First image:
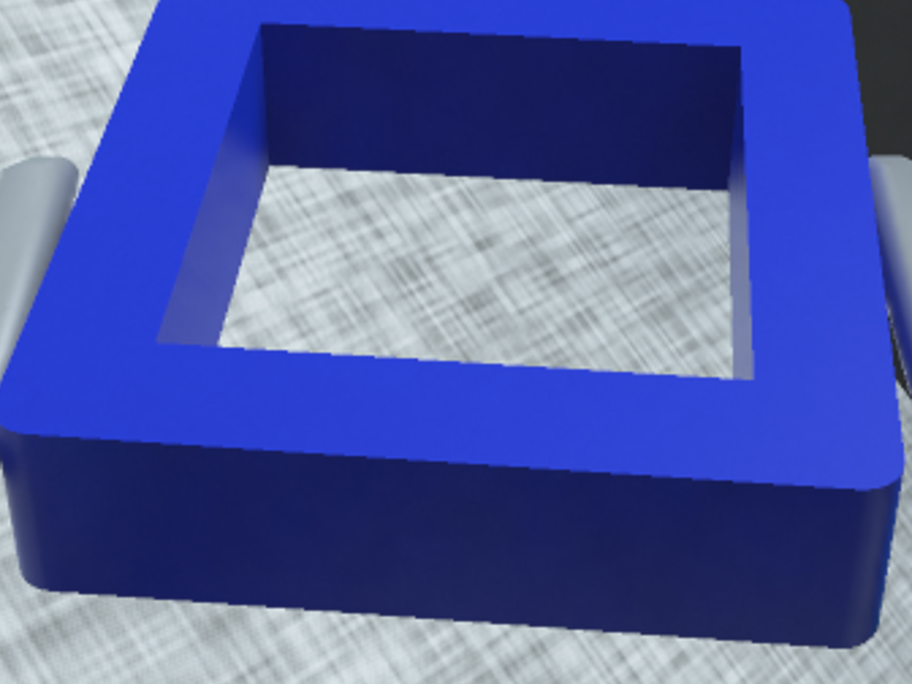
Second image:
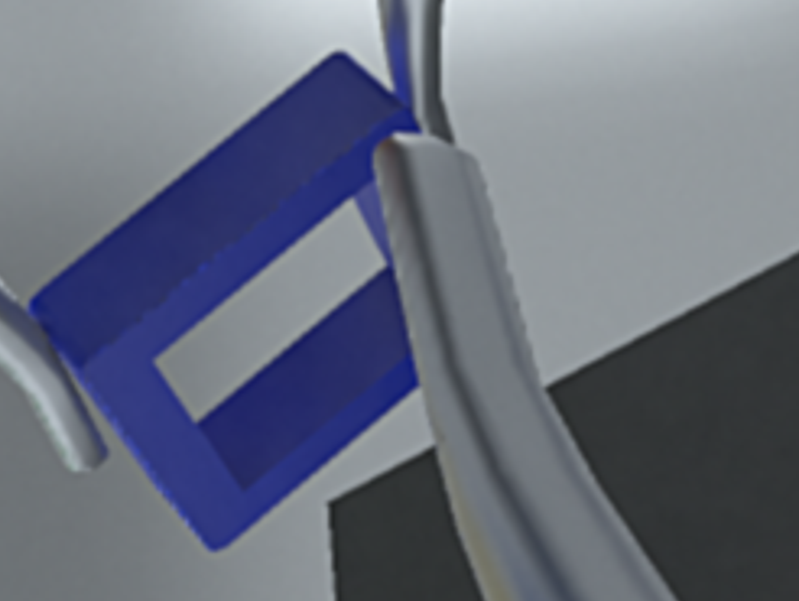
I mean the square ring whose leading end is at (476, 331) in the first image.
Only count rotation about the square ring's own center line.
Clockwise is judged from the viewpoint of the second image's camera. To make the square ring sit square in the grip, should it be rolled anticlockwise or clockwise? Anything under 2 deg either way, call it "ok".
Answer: Clockwise
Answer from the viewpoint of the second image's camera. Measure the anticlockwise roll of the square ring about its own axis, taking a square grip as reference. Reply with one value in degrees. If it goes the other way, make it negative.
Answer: +5
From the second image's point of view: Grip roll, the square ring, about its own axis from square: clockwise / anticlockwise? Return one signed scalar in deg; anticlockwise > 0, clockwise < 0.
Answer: +5
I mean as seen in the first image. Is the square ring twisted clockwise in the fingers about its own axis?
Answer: Yes
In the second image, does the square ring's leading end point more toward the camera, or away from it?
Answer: Toward
